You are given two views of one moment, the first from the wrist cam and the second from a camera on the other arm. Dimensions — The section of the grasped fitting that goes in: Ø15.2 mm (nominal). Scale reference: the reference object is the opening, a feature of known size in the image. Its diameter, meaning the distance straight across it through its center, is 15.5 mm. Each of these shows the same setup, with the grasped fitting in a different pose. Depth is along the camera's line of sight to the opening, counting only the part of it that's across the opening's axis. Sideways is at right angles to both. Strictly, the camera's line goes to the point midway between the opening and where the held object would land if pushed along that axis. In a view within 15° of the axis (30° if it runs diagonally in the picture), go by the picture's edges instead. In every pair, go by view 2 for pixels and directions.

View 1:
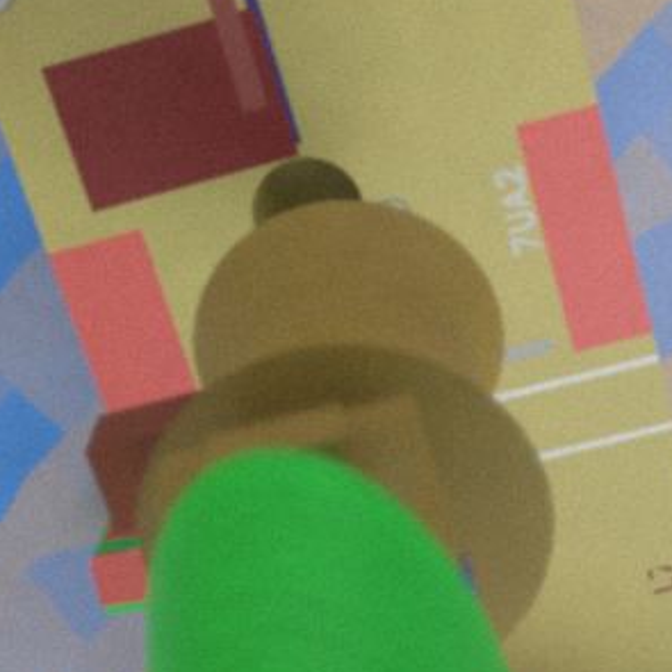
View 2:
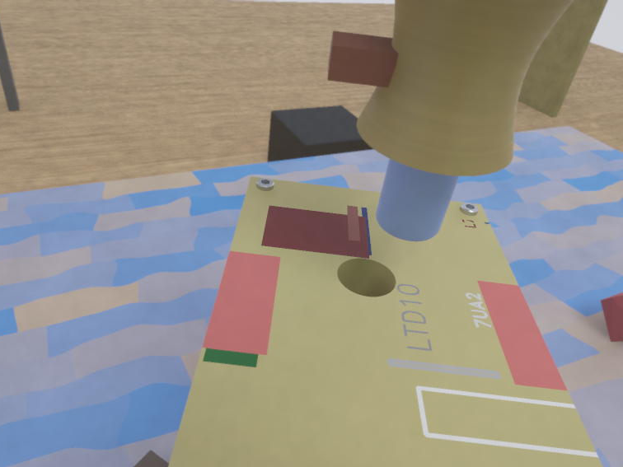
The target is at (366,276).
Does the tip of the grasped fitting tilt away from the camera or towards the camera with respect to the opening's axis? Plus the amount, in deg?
3° away
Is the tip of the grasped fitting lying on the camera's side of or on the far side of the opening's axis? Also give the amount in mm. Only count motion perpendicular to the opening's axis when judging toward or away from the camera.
0.6 mm to the camera's side
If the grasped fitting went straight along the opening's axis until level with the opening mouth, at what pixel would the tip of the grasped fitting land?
(389,284)
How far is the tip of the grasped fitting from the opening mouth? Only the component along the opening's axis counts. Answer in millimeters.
19.6 mm

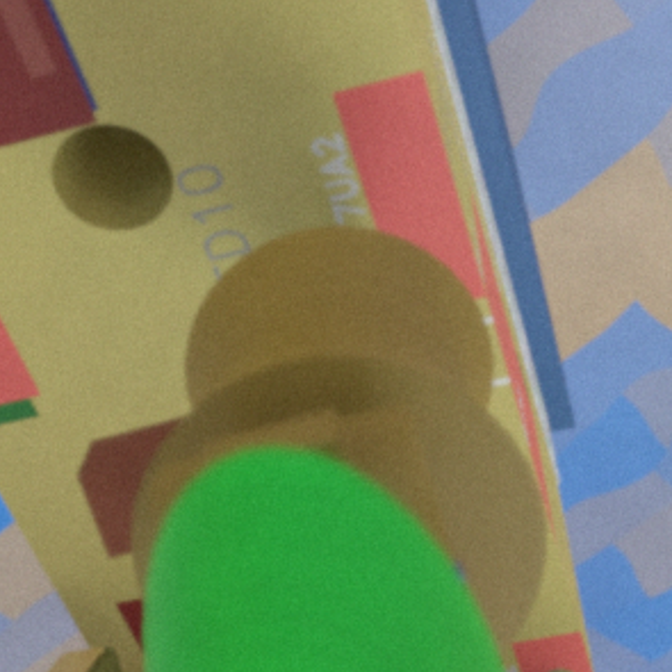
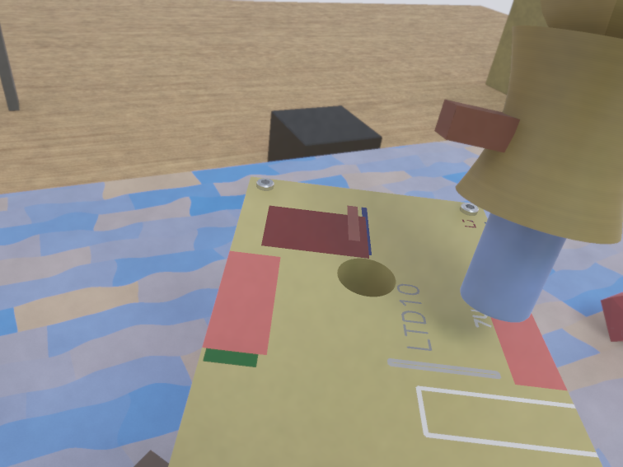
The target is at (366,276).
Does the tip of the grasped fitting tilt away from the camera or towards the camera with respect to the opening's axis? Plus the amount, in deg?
14° towards
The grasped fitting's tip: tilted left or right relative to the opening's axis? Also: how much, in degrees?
0°
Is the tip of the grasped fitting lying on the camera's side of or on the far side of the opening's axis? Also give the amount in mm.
7.6 mm to the camera's side
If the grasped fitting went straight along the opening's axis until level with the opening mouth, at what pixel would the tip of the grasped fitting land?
(477,337)
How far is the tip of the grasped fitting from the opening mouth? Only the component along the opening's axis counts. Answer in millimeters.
10.8 mm

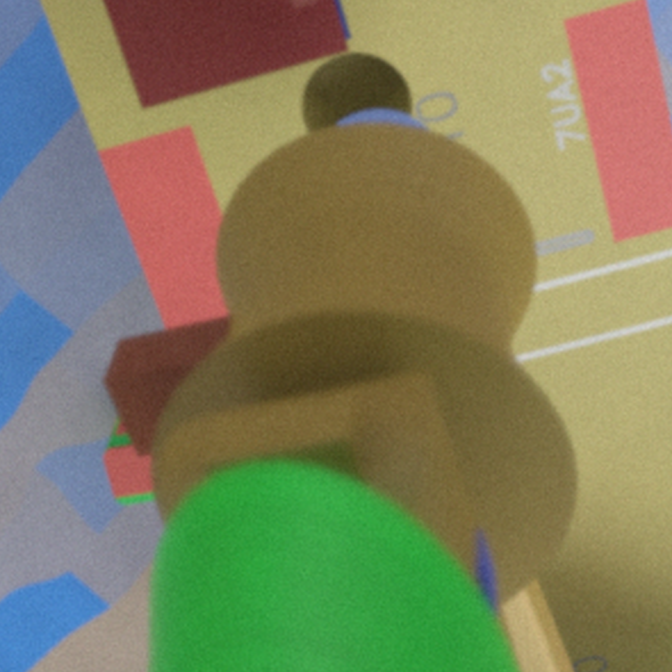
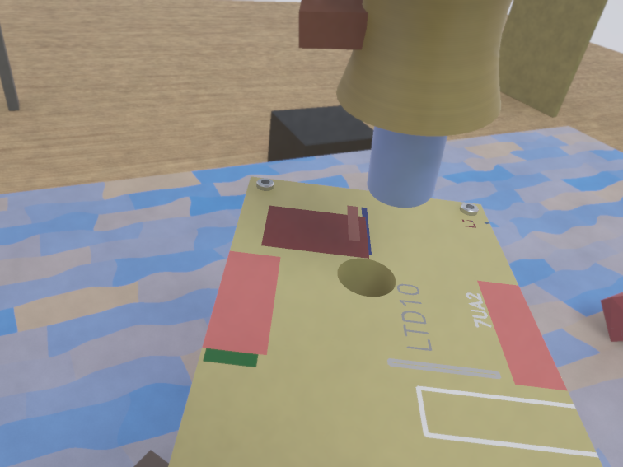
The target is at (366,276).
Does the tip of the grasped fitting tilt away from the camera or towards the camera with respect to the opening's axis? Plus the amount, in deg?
7° away
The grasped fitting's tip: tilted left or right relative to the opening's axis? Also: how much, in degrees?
4° right
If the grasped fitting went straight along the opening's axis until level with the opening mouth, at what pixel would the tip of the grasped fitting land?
(376,277)
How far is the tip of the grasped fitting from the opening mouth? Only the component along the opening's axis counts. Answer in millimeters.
27.0 mm
